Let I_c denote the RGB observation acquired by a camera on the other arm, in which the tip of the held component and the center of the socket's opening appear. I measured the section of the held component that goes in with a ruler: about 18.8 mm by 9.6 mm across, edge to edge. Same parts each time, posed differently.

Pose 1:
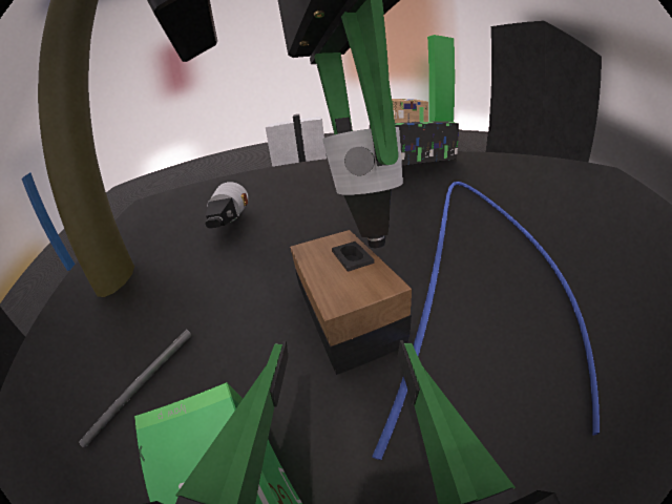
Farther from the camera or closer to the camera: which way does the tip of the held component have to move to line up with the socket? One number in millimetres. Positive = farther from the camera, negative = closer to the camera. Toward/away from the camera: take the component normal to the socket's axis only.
-6.3
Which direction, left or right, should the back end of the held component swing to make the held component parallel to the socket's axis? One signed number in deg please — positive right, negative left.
3
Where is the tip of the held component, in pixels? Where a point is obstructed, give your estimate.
(377, 242)

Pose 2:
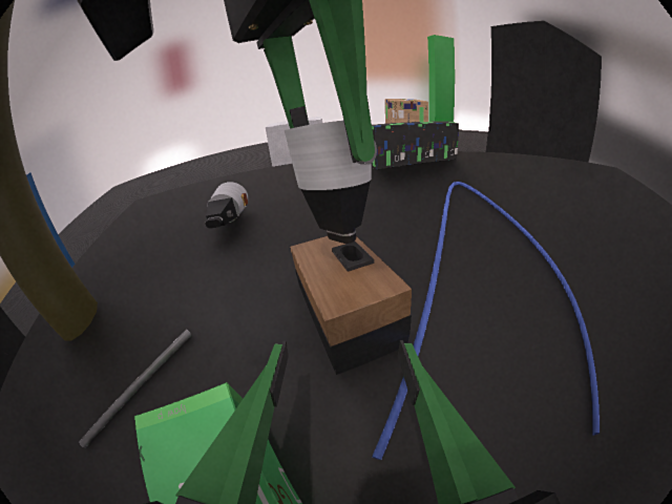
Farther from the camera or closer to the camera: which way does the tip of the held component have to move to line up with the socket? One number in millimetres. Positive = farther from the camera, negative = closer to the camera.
-2.5
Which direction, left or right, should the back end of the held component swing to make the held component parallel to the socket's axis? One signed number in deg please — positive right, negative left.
0
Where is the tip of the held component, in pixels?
(341, 238)

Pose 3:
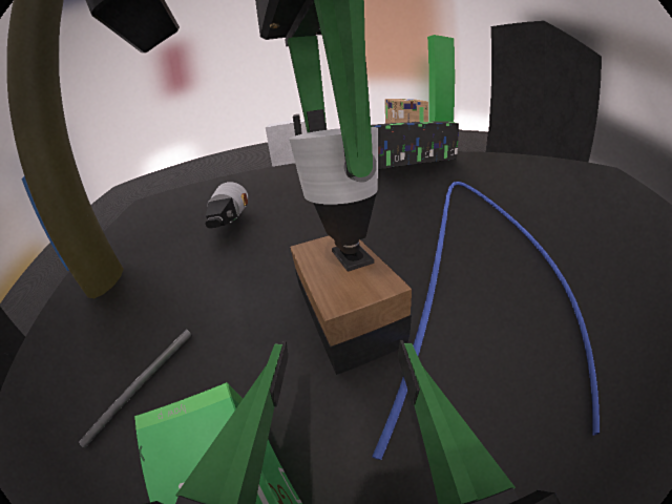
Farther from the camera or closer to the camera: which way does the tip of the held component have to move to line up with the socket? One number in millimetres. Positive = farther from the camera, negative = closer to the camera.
0.5
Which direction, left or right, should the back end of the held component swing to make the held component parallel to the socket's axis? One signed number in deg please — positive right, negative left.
0
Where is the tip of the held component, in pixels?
(347, 246)
